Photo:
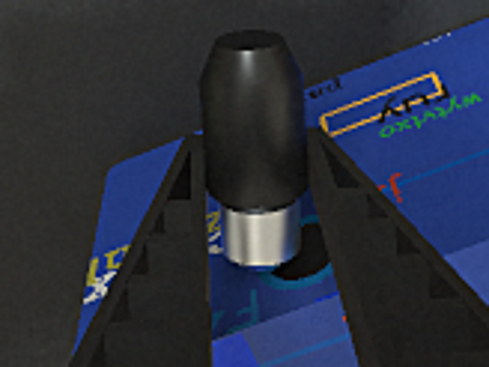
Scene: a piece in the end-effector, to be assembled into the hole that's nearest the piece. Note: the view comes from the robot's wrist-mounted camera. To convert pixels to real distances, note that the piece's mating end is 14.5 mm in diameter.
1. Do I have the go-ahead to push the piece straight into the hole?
No. Swing the piece's rear end 21.3° left and 3.8° towards the camera, pivoting on its tip. Shift the piece 7 mm right and 1 mm away from the camera. Then guide it straight in.
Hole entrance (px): x=304, y=250
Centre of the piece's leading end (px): x=262, y=255
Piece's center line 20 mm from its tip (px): x=255, y=152
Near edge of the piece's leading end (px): x=269, y=270
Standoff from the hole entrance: 4 mm
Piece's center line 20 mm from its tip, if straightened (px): x=217, y=168
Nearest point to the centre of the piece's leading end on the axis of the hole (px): x=296, y=234
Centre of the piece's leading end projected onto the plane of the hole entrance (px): x=270, y=271
